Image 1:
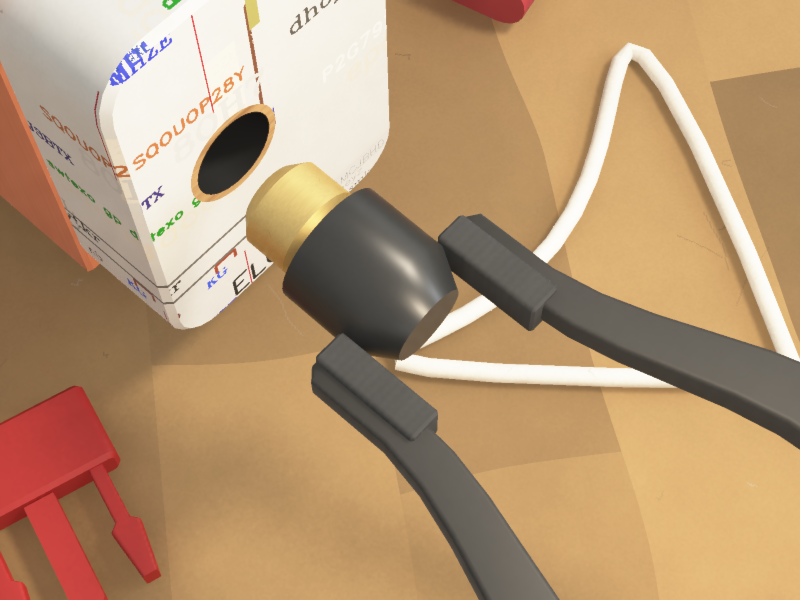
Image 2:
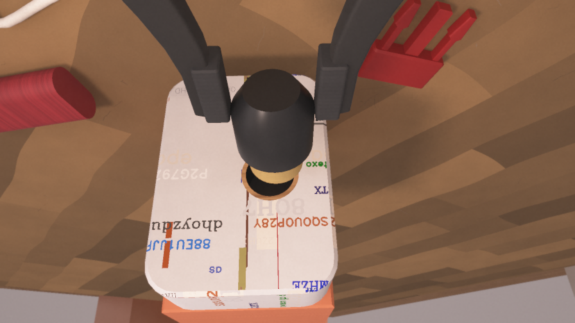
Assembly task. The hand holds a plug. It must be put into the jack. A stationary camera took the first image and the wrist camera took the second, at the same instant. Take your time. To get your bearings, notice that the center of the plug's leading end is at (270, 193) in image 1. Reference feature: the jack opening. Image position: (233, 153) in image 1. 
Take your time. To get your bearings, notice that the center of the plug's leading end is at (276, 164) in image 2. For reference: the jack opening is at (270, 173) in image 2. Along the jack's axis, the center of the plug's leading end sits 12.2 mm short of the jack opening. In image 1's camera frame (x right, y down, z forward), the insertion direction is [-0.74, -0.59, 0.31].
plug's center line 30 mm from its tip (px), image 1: (398, 300)
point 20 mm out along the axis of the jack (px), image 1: (314, 217)
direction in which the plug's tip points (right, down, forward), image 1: [-0.75, -0.62, 0.23]
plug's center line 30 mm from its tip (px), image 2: (272, 106)
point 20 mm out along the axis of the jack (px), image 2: (267, 146)
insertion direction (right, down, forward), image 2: [0.00, 0.47, 0.88]
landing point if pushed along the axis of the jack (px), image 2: (277, 180)
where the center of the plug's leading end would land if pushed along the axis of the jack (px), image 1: (221, 154)
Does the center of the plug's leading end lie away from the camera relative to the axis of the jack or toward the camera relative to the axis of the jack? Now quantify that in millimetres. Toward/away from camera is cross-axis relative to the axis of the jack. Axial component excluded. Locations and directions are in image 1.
toward, 3 mm
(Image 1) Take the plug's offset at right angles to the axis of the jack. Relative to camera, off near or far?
Near
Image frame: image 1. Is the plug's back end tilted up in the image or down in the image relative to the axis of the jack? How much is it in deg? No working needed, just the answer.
down, 1°
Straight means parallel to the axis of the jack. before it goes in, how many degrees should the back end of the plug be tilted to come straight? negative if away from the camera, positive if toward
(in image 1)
+5°
